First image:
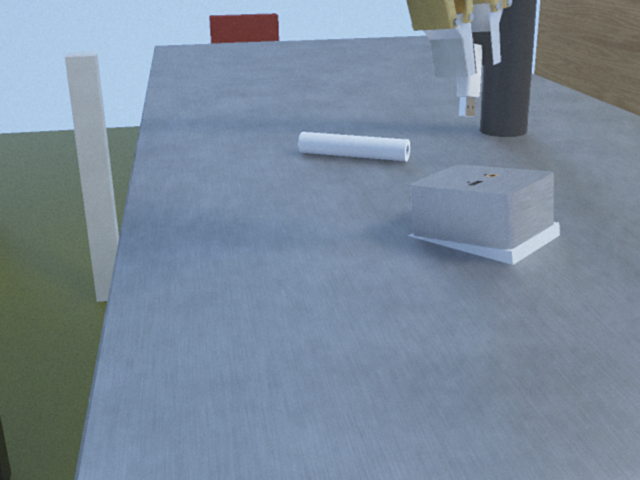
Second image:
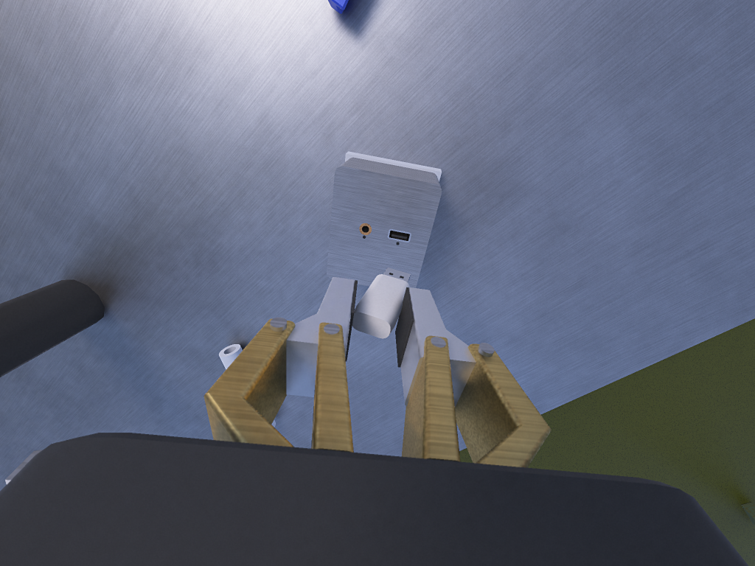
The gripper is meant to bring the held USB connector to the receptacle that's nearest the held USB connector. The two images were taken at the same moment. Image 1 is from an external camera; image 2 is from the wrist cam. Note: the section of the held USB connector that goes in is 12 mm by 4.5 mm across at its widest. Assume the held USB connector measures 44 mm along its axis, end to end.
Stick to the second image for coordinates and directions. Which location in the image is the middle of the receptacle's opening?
(399, 235)

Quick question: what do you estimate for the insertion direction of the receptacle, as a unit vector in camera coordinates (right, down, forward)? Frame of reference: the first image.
[0.10, 0.95, 0.30]

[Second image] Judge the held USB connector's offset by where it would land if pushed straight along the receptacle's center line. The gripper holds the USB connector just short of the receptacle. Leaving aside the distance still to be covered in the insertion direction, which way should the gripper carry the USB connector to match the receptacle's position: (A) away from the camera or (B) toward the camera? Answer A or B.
B

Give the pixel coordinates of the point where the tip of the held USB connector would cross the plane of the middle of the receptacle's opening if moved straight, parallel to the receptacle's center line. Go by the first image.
(469, 183)

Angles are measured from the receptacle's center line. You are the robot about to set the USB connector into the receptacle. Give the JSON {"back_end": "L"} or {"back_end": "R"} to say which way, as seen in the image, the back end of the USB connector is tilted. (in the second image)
{"back_end": "L"}

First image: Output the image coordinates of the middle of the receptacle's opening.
(475, 183)

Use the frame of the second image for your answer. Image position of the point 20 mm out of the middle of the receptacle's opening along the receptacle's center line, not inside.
(397, 248)

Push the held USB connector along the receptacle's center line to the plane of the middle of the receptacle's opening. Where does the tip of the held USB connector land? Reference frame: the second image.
(401, 240)

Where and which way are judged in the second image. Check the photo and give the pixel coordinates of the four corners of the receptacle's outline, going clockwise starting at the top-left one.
(390, 230), (410, 234), (408, 241), (388, 237)

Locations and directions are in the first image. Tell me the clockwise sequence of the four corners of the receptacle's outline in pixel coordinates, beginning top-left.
(467, 185), (477, 180), (483, 181), (473, 185)

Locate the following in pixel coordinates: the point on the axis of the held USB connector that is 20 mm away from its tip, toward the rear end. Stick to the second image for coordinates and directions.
(387, 294)

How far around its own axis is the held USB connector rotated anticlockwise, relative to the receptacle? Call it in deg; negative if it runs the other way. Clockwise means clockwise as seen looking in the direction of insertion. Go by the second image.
0

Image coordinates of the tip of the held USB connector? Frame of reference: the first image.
(466, 116)

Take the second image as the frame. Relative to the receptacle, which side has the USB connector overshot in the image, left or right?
Right

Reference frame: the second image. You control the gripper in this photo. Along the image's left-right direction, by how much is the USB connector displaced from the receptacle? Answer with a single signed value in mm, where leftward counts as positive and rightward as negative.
-1.6 mm

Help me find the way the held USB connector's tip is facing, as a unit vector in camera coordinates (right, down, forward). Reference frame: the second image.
[0.30, -0.46, 0.84]

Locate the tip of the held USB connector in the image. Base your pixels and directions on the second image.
(398, 274)

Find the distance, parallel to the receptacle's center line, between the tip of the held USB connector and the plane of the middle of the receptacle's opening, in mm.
43.4 mm

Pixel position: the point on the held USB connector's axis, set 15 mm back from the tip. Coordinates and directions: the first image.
(468, 91)

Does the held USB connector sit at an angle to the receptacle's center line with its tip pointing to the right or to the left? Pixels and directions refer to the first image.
left
